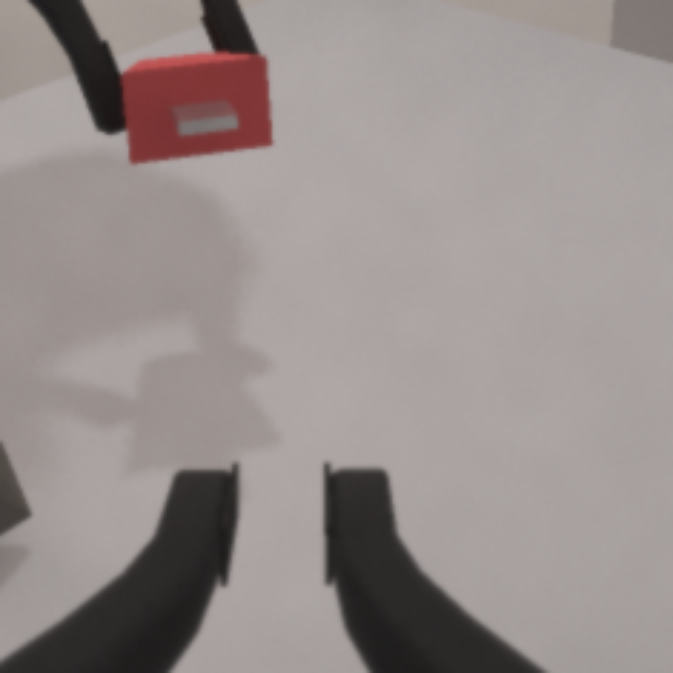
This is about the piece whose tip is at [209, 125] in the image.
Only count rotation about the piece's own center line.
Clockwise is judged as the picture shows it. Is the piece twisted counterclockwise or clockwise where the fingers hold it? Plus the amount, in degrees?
9 degrees clockwise

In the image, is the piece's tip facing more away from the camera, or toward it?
Toward
